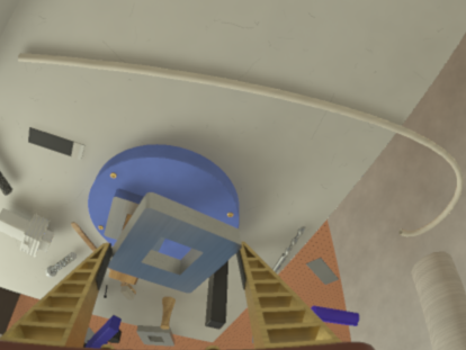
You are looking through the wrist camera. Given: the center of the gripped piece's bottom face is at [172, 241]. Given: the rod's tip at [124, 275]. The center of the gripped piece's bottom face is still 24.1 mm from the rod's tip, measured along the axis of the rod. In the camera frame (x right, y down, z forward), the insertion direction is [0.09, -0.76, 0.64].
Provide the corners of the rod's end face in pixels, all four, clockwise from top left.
[114, 265], [138, 272], [133, 284], [110, 277]
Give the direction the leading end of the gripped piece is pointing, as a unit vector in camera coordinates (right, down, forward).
[-0.01, -0.77, 0.64]
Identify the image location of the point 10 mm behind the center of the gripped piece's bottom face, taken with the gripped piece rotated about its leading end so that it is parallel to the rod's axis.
[169, 255]
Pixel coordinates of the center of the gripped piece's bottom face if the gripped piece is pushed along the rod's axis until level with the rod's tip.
[177, 211]
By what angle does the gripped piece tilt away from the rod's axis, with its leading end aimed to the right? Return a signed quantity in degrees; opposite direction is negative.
-5.6
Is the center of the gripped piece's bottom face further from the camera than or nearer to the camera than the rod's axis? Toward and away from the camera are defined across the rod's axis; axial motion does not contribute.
nearer
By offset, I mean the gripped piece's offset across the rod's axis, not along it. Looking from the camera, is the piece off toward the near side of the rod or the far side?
Near side
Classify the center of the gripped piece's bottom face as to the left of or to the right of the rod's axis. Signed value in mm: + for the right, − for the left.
25.9
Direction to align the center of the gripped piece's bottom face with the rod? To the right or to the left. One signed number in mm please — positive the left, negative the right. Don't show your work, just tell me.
25.9
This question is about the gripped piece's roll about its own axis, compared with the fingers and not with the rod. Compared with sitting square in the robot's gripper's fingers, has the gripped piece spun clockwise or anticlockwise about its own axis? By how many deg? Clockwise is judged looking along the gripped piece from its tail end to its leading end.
clockwise, 31.5°
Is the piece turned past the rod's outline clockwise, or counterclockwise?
clockwise
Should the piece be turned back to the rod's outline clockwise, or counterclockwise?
counterclockwise
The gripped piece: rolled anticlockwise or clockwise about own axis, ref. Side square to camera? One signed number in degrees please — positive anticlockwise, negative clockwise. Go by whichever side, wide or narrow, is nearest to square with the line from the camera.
-26.5
